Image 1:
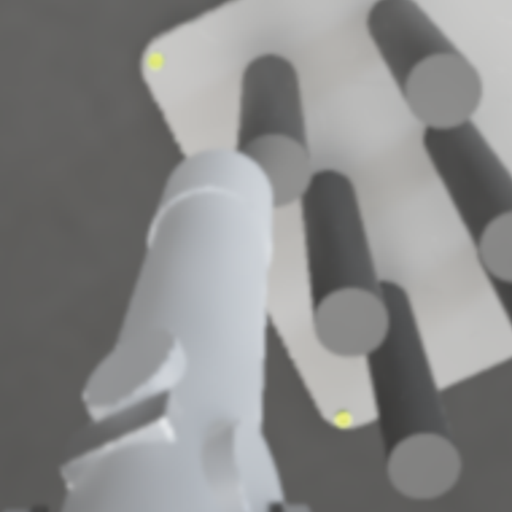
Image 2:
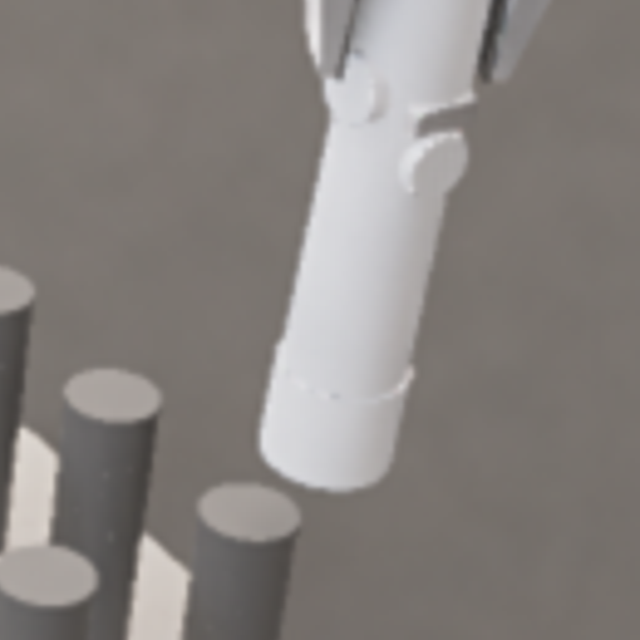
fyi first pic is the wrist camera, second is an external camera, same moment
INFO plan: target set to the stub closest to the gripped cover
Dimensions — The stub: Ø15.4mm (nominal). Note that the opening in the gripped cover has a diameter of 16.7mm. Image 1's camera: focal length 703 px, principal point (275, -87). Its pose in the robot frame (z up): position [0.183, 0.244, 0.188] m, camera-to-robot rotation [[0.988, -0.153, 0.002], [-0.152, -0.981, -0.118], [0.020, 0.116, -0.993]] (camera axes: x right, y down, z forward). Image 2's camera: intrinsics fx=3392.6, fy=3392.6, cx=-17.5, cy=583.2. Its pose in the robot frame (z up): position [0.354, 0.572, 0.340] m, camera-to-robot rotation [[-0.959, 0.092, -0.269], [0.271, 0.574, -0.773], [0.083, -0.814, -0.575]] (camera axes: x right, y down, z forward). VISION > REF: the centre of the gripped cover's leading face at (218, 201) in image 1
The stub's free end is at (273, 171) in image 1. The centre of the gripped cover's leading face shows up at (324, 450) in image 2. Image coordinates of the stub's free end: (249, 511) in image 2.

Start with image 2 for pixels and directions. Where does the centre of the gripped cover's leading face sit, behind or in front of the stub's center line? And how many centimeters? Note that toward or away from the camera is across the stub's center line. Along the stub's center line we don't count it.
Behind, 0.30 cm
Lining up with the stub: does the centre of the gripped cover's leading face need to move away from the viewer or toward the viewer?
Toward
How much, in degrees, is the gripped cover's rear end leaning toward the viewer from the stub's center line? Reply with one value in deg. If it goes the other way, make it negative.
3.1
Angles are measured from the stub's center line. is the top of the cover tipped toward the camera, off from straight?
yes
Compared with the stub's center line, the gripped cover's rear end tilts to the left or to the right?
Right
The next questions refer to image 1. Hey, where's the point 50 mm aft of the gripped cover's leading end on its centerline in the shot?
(181, 405)
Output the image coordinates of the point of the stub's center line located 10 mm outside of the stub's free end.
(273, 197)
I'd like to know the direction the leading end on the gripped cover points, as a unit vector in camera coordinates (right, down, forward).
[0.00, -0.05, 1.00]
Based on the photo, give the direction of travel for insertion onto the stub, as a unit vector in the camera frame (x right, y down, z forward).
[-0.02, -0.12, 0.99]
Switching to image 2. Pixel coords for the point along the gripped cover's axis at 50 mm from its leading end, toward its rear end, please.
(386, 169)
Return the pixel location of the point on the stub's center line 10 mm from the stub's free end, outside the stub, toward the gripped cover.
(257, 457)
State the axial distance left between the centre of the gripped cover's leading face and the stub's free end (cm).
1.11 cm
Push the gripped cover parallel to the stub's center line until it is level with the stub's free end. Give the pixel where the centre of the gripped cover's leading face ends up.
(314, 511)
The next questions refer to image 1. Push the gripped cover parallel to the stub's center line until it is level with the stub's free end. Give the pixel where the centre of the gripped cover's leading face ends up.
(221, 172)
